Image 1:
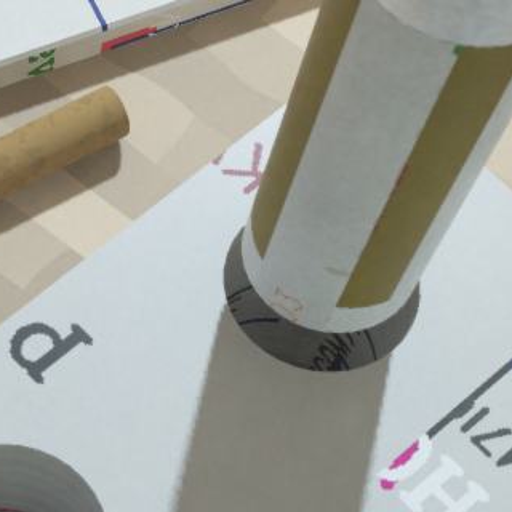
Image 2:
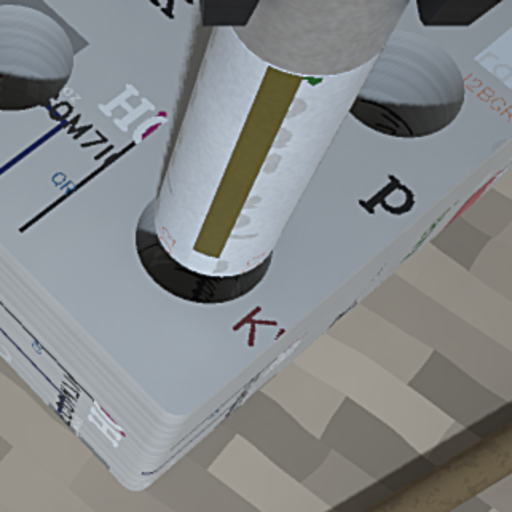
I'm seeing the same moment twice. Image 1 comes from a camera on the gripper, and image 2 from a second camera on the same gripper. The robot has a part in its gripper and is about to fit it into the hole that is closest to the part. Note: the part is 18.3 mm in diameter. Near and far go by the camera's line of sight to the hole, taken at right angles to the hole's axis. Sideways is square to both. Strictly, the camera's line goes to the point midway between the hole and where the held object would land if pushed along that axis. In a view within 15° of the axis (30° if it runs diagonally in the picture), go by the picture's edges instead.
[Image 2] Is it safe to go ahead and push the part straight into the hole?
Yes. It's lined up and straight, so guide it straight in.
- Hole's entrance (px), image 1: (321, 282)
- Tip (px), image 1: (329, 254)
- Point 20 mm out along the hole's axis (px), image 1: (365, 183)
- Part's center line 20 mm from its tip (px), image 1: (378, 148)
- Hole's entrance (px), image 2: (203, 241)
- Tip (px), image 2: (215, 222)
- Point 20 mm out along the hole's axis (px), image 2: (234, 172)
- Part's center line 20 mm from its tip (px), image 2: (247, 147)
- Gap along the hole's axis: 6.1 mm
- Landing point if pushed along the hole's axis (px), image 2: (206, 241)
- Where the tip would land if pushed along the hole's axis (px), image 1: (317, 282)
